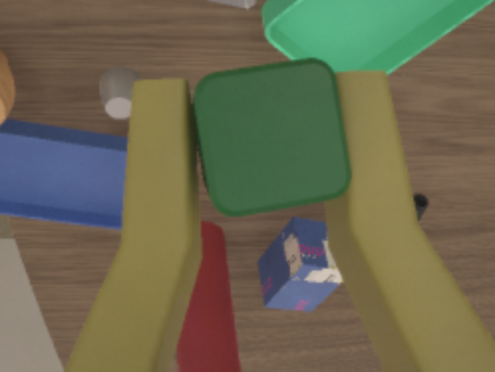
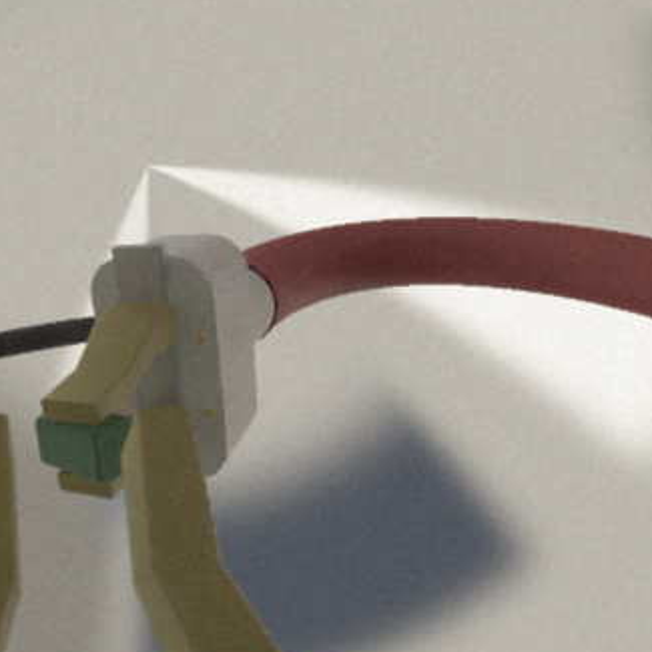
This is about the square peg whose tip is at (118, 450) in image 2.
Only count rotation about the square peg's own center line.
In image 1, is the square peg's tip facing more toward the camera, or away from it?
away
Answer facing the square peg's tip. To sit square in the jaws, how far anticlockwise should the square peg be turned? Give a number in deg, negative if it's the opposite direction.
7
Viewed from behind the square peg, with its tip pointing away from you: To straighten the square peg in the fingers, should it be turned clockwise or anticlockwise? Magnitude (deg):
7° clockwise
